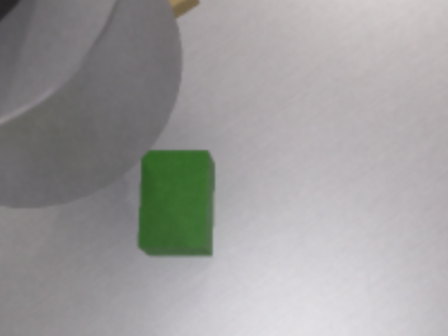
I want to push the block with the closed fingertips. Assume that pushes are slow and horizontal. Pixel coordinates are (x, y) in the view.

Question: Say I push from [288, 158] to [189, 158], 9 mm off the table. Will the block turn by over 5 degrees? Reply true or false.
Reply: true
